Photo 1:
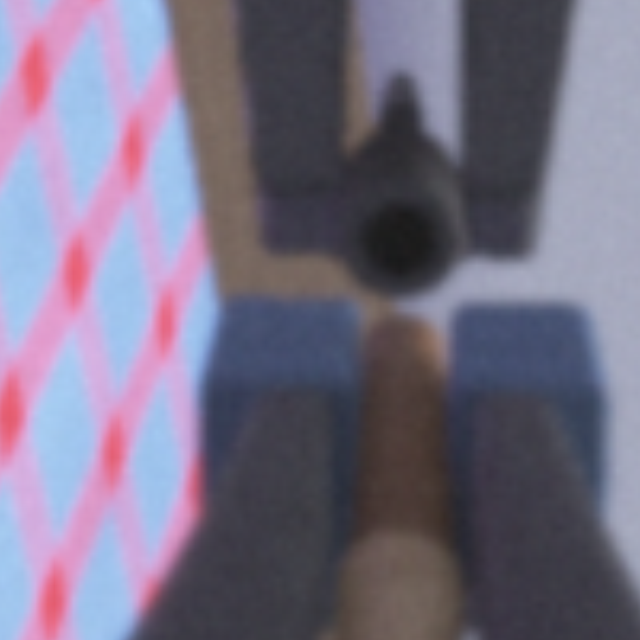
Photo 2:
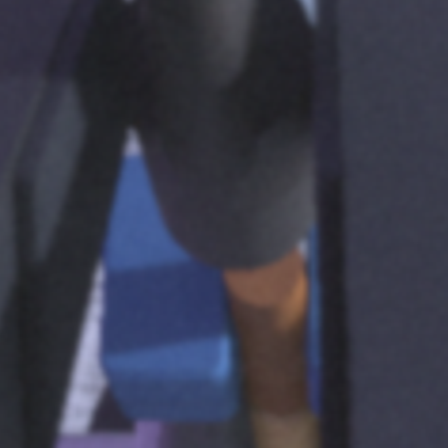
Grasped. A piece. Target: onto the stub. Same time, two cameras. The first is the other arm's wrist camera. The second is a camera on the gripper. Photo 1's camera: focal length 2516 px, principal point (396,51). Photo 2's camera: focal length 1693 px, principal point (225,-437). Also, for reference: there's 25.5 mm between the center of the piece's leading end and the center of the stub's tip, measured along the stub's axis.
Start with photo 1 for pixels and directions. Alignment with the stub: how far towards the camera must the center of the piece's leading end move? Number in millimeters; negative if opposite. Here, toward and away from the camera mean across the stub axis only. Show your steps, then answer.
Photo 1: leading end at (400,241), stub at (404,351)
Photo 2: leading end at (239,185), stub at (263,262)
Let g be the gap along the axis, d the offset away from photo 1's camera, and s the offset to the right in photo 1
s ≈ -0.6 mm
In photo 1 it looks 9.3 mm out along the axis: 0.3 g - 0.95 d = 9.3
In photo 2 it looks 4.8 mm out along the axis: 0.24 g + 0.96 d - 0.14 s = 4.8
Solving: g = 26.0 mm, d = -1.6 mm
Answer: -1.6
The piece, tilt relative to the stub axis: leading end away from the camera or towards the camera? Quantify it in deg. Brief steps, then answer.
Leading end at (400,241)
30 mm back along its center line: (400,164)
If it were straight, that would be at (402,159)
The difference has a component of 4.8 px away from the camera
At about 10.06 px/mm, that's 4.8 / 10.06 = 0.5 mm
Its back end leans asin(0.5 / 30) = 1° that way, so its leading end points towards the camera
Answer: 1° towards
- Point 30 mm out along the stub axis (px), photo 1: (406,245)
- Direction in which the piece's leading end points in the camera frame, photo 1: [0.00, 0.17, -0.98]
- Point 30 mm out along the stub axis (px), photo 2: (244,137)
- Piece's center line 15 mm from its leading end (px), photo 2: (224,103)
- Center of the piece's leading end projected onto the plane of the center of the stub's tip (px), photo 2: (255,284)
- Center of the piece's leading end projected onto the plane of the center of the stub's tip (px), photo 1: (397,330)
